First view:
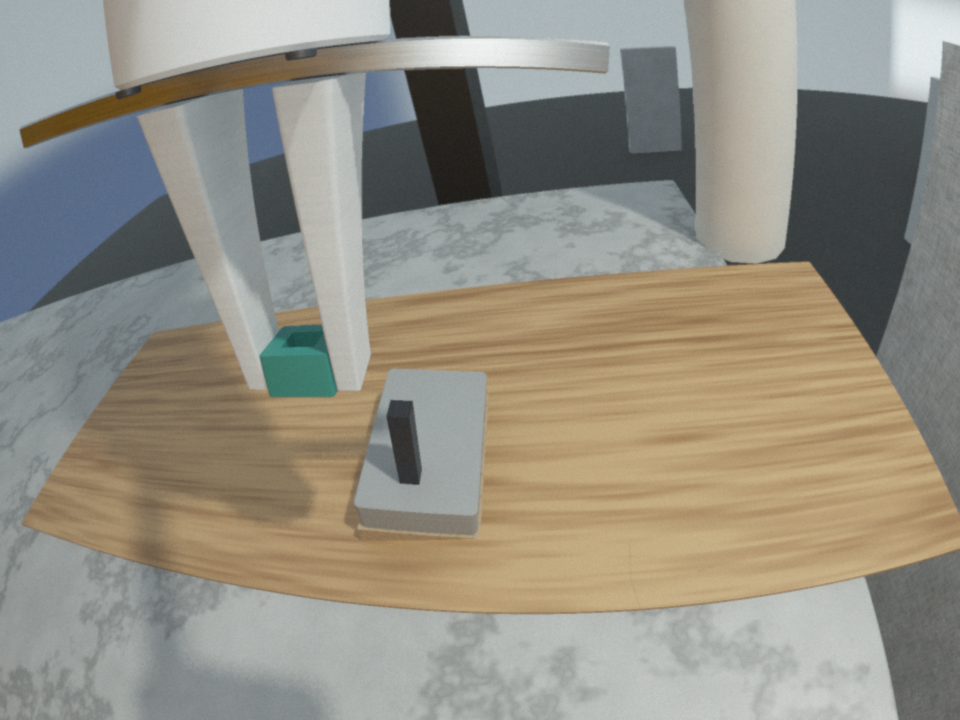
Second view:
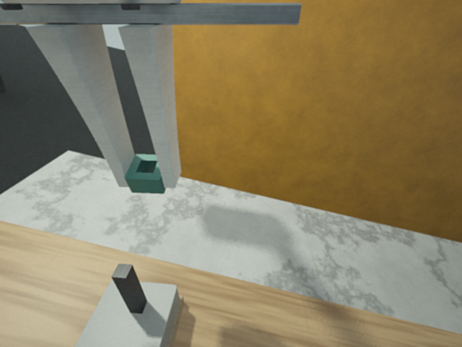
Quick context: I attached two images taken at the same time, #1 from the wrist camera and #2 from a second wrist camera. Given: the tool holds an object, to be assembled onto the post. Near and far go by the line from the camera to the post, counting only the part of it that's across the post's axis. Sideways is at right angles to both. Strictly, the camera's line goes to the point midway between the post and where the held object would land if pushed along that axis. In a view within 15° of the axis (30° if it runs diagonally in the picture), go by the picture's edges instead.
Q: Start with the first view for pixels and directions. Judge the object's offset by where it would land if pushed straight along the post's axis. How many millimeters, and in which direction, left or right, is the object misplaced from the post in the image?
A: 24.4 mm, left
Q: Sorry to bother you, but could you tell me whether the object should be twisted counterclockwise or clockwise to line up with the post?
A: Clockwise
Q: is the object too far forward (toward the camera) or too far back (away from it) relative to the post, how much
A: too far forward, 22.7 mm
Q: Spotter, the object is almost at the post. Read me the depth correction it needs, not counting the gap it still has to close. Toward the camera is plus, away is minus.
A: -22.7 mm
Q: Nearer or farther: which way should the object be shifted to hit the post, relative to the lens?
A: Farther
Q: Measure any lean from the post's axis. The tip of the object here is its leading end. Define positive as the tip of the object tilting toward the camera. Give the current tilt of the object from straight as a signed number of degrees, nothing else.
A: 13
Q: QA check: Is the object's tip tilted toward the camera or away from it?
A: The tip is tilted 13° toward the camera.
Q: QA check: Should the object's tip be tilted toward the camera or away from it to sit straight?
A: The tip should be tilted 13° away from the camera.
